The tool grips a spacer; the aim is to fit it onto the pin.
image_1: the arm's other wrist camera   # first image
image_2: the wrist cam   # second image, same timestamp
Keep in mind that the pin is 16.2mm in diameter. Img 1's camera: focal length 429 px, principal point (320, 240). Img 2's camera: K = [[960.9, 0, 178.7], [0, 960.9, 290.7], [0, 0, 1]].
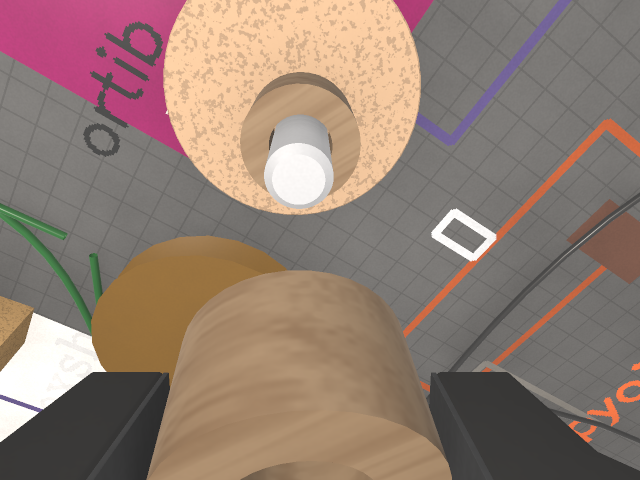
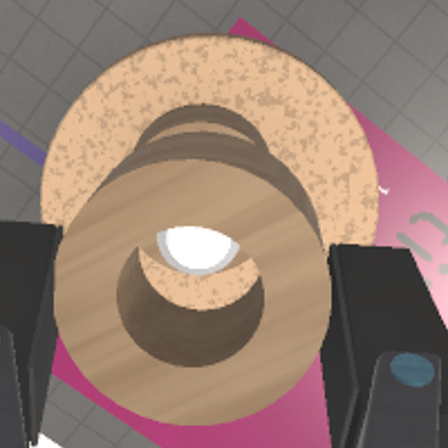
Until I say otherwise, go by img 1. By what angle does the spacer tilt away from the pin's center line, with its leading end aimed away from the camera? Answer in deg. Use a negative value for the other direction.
-3

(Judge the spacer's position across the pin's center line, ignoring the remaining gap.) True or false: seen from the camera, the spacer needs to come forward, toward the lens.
True

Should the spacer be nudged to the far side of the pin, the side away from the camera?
No

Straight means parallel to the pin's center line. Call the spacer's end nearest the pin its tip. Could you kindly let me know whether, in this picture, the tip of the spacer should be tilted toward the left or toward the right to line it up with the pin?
The tip should be tilted toward the right.

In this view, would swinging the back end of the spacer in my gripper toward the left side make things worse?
No

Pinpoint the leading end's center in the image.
(295, 358)

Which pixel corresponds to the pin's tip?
(298, 180)

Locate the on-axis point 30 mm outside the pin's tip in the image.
(295, 245)

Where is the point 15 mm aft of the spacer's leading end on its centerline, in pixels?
(299, 449)

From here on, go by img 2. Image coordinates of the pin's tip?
(198, 238)

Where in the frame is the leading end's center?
(201, 250)

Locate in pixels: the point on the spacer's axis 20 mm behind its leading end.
(191, 293)

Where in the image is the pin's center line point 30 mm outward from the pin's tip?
(196, 297)

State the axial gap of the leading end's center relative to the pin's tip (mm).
43 mm

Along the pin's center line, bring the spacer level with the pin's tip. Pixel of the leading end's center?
(203, 174)

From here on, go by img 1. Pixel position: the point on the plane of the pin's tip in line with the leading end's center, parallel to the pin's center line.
(300, 228)

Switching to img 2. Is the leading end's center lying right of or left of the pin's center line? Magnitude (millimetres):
Right, 1 mm

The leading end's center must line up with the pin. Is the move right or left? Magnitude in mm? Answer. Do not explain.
Left, 1 mm
